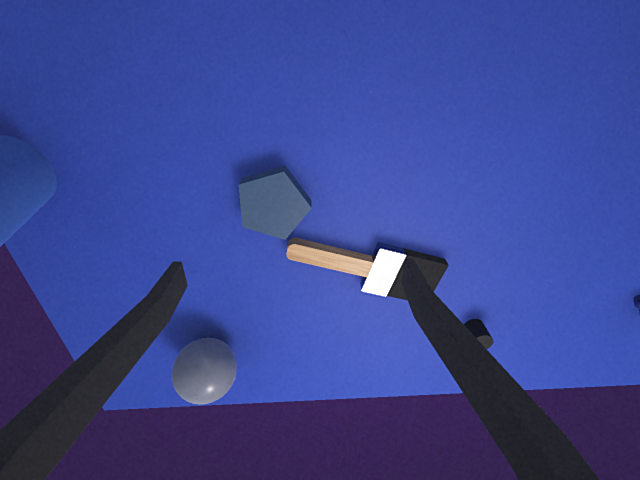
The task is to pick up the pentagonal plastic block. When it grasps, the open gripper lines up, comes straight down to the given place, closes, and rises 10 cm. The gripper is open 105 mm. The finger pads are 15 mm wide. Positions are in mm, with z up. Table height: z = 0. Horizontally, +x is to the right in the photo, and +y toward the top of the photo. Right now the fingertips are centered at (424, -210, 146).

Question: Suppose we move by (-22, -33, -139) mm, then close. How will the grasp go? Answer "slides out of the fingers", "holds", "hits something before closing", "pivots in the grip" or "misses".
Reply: holds

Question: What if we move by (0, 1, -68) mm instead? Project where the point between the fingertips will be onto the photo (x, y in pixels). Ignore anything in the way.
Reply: (299, 210)

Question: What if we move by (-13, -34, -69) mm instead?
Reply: (282, 256)
